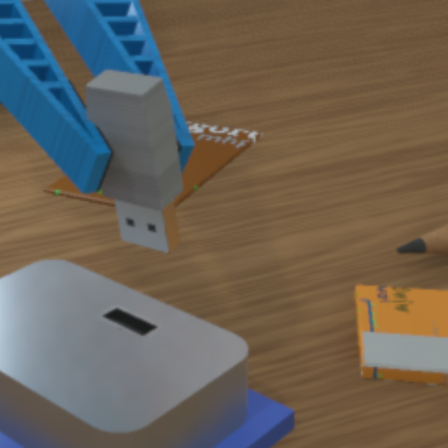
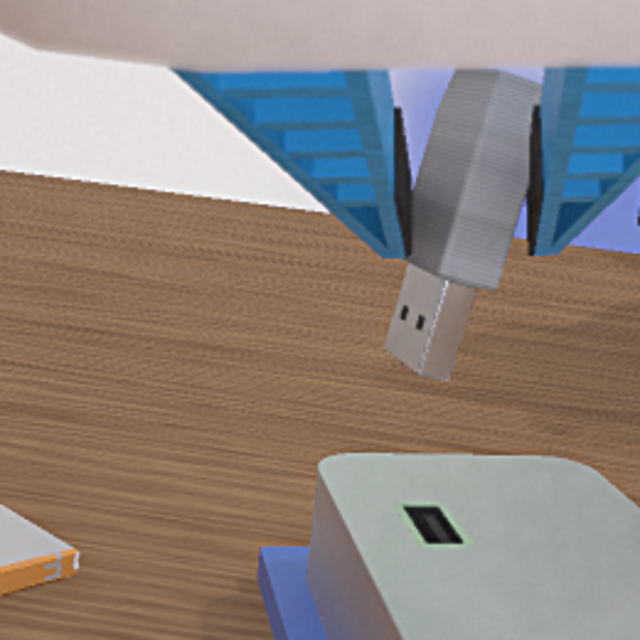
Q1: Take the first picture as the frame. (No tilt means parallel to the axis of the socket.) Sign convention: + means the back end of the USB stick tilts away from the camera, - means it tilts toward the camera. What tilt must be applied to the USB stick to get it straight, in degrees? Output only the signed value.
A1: +9
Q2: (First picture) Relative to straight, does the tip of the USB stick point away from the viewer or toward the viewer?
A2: away
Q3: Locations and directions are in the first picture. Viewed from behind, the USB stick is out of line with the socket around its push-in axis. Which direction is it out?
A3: Counterclockwise
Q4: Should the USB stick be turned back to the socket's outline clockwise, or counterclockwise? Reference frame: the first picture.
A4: clockwise
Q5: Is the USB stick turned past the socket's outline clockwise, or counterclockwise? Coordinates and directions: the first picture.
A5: counterclockwise
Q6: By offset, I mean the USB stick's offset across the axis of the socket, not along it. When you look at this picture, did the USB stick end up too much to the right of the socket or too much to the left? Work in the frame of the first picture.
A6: right
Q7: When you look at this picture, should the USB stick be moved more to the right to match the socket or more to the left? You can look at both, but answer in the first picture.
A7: left
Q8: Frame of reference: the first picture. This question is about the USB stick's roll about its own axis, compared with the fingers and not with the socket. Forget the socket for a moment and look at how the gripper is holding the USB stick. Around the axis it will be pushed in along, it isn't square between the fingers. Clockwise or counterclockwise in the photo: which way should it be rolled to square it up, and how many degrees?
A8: clockwise, 26 degrees
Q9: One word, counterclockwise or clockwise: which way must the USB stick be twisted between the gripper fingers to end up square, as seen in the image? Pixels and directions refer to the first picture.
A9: clockwise
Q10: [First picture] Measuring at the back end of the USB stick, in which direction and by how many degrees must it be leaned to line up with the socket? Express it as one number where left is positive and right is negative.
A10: -7°
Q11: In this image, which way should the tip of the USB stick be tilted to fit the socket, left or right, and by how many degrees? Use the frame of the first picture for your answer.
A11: Left, 7 degrees
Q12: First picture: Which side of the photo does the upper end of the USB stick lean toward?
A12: The left.
